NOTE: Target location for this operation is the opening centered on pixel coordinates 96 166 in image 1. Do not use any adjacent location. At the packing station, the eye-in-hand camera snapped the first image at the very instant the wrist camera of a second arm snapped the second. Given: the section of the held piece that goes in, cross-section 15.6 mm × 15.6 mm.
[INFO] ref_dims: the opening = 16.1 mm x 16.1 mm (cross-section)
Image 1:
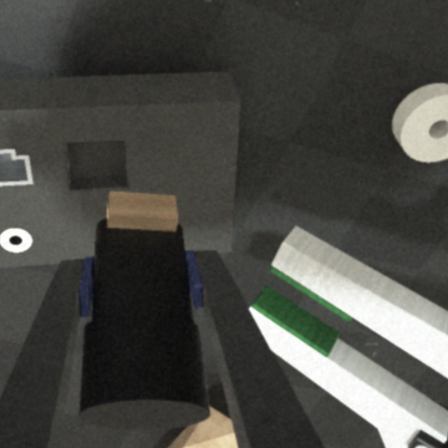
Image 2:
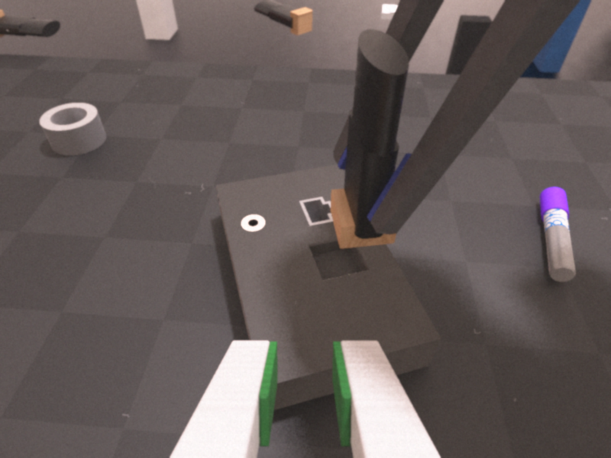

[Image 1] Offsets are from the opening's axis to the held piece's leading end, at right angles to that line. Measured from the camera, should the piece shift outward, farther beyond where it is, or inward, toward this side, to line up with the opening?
Outward
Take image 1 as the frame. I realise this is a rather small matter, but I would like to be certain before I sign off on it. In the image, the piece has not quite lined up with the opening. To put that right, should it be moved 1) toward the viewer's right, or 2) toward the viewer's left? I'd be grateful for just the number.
2
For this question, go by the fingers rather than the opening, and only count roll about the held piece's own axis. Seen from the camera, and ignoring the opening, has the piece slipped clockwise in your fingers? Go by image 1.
Yes
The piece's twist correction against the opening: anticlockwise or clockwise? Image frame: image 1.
The twist correction is anticlockwise.
